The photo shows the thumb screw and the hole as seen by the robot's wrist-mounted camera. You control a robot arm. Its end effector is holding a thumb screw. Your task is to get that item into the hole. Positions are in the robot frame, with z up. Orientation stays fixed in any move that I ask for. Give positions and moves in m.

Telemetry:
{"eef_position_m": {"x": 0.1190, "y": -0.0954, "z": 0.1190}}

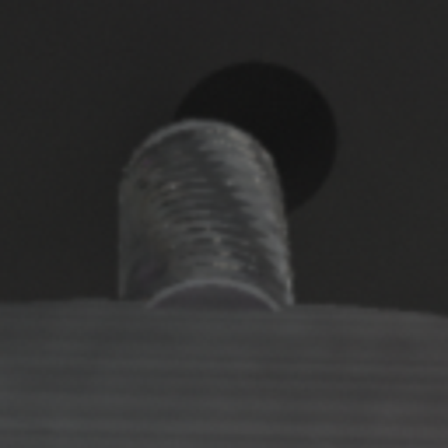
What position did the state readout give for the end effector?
{"x": 0.1190, "y": -0.0954, "z": 0.1190}
